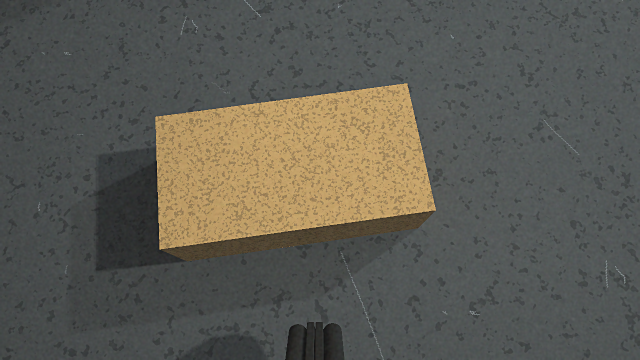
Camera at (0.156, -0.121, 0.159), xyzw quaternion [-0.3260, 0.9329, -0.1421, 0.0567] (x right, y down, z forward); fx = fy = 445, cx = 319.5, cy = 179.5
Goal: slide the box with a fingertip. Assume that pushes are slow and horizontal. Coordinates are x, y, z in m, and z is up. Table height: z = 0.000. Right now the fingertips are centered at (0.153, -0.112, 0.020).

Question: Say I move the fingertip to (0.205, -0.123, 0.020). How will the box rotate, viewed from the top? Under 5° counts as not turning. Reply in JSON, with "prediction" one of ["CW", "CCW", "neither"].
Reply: {"prediction": "CW"}
